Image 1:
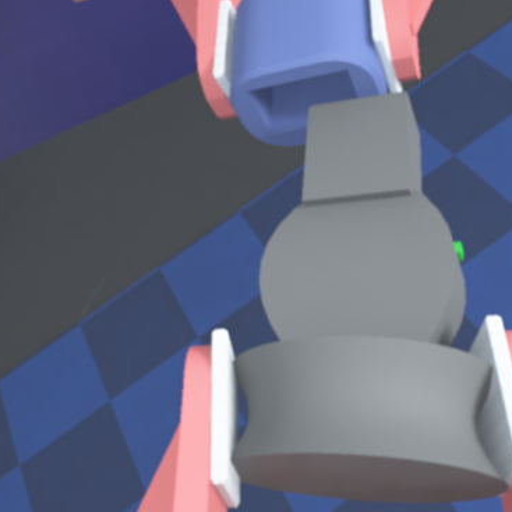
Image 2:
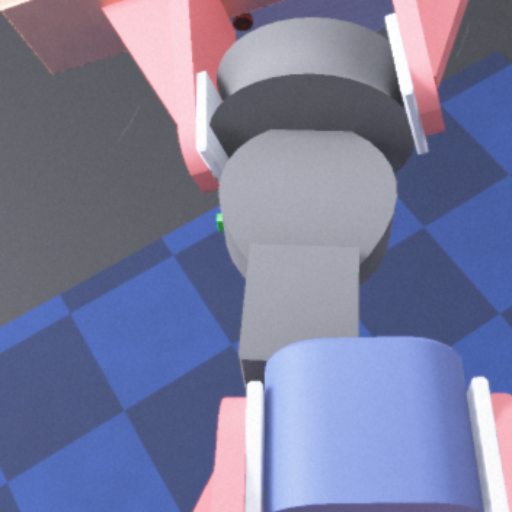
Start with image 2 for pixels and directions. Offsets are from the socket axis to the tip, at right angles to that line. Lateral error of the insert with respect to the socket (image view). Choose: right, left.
Left

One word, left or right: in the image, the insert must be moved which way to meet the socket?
right

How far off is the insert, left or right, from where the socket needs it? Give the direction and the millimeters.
8.6 mm left

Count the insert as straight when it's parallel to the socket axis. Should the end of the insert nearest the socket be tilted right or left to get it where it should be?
right

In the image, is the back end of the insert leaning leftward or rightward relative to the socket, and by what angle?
Rightward, 3.8°

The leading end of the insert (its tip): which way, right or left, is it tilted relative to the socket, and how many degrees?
Left, 3.8°

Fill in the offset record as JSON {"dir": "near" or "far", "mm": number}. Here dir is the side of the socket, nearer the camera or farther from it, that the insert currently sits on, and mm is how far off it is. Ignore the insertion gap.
{"dir": "far", "mm": 5.3}
